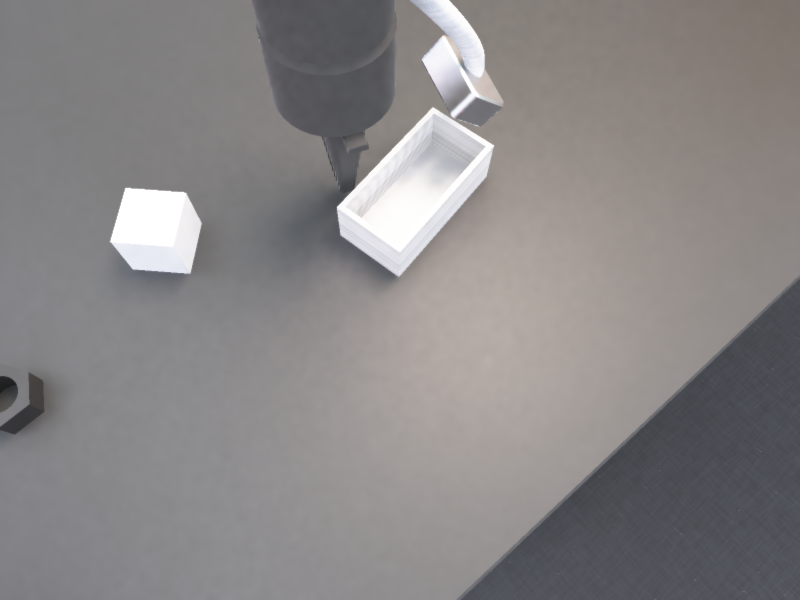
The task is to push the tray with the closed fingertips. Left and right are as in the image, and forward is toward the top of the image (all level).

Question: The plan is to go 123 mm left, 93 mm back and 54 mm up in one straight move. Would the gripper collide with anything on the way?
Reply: No.
